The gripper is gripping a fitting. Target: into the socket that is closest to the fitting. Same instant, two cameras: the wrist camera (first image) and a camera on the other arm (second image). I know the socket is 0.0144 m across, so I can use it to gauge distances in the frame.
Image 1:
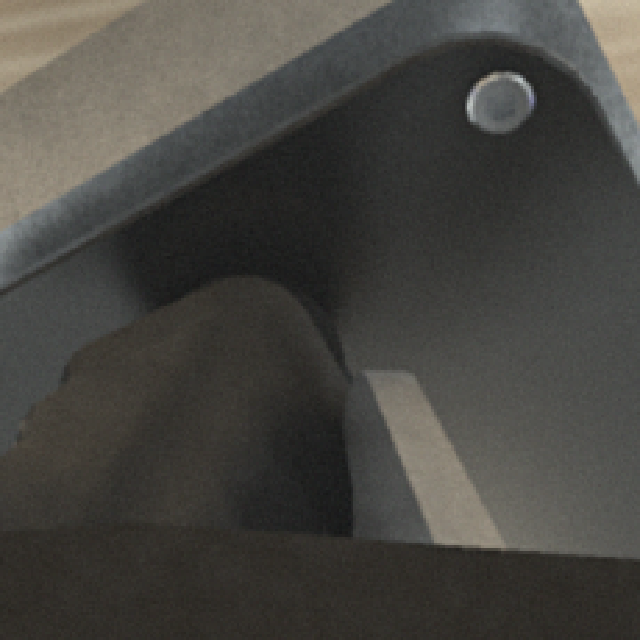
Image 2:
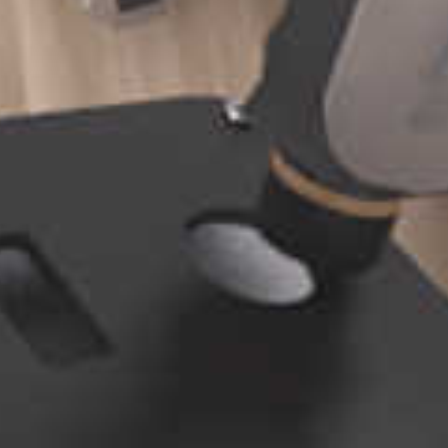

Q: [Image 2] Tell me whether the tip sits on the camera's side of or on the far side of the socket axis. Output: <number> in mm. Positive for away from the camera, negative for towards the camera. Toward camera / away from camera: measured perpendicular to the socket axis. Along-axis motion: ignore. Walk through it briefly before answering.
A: Image 2: tip at (315, 239), socket at (251, 253)
Image 1: tip at (254, 356), socket at (267, 409)
Let g be the gap along the axis, d the offset away from image 2's camera, and s the offset to the right in image 2
s ≈ 5.3 mm
In image 2 it looks 3.8 mm out along the axis: 0.82 g + 0.58 d - 0.01 s = 3.8
In image 1 it looks -1.4 mm across the axis (right is positive): -0.97 d + 0.26 s = -1.4
Solving: g = 2.7 mm, d = 2.9 mm
So: +2.9
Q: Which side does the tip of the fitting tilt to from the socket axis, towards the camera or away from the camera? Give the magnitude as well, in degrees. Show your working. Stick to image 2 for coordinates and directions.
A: Tip at (315, 239)
10 mm back along its center line: (348, 153)
If it were straight, that would be at (350, 161)
The difference has a component of 8.4 px away from the camera
At about 5.24 px/mm, that's 8.4 / 5.24 = 1.6 mm
Its back end leans asin(1.6 / 10) = 9° that way, so its tip points towards the camera
So: Towards, 9°
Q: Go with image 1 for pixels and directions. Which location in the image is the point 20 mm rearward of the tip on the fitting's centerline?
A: (179, 496)
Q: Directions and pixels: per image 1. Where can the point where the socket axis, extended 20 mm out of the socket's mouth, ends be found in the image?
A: (249, 557)
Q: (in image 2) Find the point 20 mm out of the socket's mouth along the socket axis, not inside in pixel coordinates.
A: (320, 92)
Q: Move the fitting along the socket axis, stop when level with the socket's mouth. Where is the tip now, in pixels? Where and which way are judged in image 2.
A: (306, 259)
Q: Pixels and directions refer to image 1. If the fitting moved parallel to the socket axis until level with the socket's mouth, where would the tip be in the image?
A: (257, 339)
